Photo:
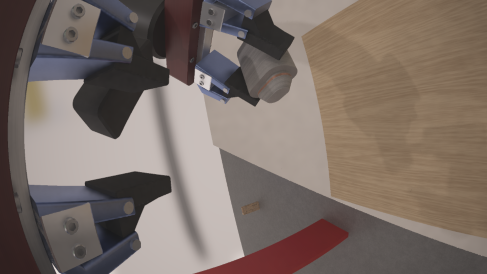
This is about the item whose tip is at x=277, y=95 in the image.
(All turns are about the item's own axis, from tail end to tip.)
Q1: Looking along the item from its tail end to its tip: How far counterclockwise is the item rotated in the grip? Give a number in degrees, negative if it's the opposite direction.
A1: 11
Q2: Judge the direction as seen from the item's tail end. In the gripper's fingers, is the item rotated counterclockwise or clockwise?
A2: Counterclockwise
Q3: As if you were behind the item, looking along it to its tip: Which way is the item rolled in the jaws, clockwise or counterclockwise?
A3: Counterclockwise
